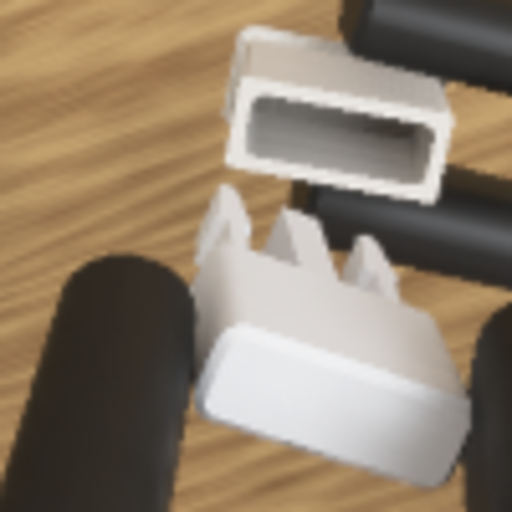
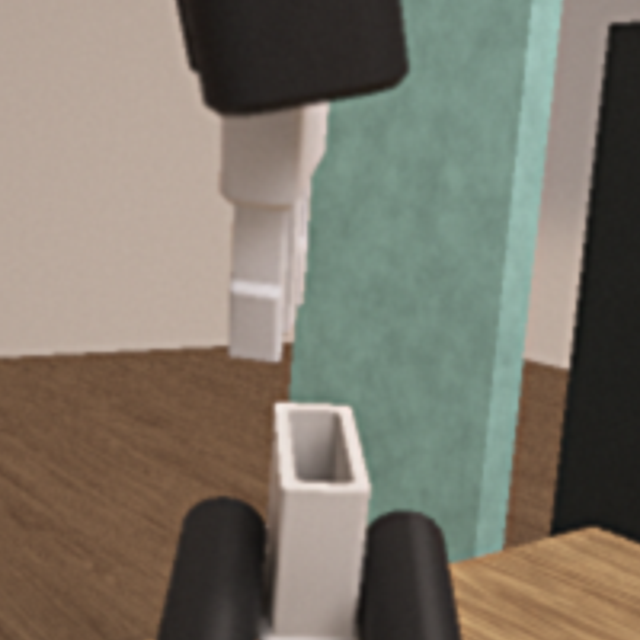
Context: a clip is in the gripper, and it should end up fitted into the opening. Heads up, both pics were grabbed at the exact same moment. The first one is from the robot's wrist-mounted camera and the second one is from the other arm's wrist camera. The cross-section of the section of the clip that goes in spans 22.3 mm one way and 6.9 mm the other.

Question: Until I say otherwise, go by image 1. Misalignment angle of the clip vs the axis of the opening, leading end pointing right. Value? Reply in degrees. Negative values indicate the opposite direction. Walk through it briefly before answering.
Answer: Leading end at x=287, y=237
30 mm back along its center line: x=320, y=348
If it were straight, that would be at x=284, y=336
The difference has a component of 35.5 px right
At about 10.08 px/mm, that's 35.5 / 10.08 = 3.5 mm
Its back end leans asin(3.5 / 30) = 7° that way, so its leading end points left
=> -7
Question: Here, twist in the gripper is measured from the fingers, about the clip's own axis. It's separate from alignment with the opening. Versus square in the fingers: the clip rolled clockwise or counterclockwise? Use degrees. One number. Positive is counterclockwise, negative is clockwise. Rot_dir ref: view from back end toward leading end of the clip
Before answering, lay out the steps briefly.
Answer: Across its leading end, its midline runs from x=208, y=209 to x=364, y=265
Square in the fingers, that would run from x=202, y=233 to x=371, y=241
So it's rolled about 17° clockwise
=> -17
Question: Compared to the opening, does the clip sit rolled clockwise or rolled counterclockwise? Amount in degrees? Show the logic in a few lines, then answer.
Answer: Across its leading end, its midline runs from x=208, y=209 to x=364, y=265
Matched to the opening, that would run from x=203, y=226 to x=370, y=248
So it's rolled about 12° clockwise
=> clockwise, 12°
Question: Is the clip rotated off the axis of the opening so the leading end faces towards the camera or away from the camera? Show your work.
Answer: If it were straight, the clip would be seen about 19° from end-on
It's seen about 22° from end-on
Its back end leans 22 - 19 = 3° away from the camera, so its leading end points towards the camera
=> towards
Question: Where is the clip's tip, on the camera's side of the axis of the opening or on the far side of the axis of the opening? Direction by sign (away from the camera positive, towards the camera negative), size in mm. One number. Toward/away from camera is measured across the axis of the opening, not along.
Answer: 7.3
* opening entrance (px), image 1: x=339, y=140
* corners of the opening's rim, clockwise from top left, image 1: x=253, y=92, x=437, y=126, x=424, y=187, x=241, y=154
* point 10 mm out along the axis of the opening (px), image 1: x=341, y=162
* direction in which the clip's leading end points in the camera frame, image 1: [-0.18, -0.24, 0.95]
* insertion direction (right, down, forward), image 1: [-0.06, -0.20, 0.98]
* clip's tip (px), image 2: x=267, y=326
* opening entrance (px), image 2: x=319, y=443
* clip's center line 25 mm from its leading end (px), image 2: x=276, y=157
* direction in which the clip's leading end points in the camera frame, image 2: [-0.08, 0.88, 0.46]
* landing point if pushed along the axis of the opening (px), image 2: x=260, y=426
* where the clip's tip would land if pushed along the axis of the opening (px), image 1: x=289, y=196
